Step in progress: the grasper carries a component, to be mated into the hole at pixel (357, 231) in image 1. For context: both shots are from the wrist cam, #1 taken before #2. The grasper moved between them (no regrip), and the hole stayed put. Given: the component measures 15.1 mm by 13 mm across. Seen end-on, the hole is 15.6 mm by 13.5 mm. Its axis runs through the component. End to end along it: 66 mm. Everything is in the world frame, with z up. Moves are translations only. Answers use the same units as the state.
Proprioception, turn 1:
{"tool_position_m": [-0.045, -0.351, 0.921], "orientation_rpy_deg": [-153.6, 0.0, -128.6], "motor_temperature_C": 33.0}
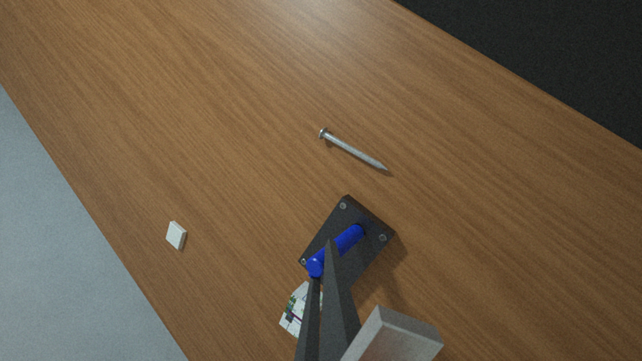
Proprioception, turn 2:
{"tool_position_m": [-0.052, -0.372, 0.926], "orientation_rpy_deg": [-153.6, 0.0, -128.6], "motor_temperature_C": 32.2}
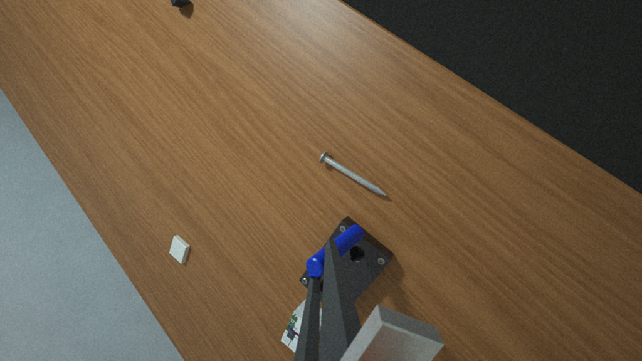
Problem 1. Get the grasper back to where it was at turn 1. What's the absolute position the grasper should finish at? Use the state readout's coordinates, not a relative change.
[-0.045, -0.351, 0.921]
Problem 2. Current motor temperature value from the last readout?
32.2 C
